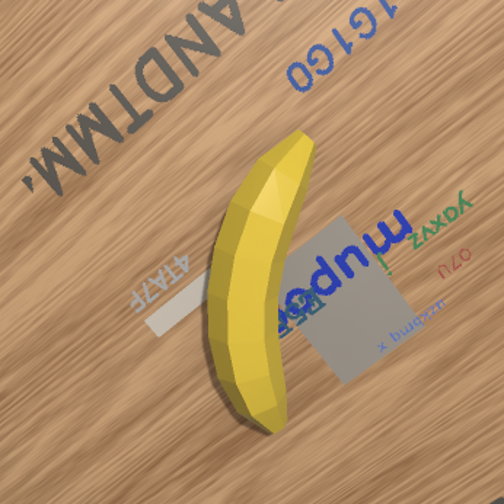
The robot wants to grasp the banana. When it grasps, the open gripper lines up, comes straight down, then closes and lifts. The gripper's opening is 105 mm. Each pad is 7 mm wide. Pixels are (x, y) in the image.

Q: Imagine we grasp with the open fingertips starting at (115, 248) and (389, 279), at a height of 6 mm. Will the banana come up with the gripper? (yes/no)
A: yes
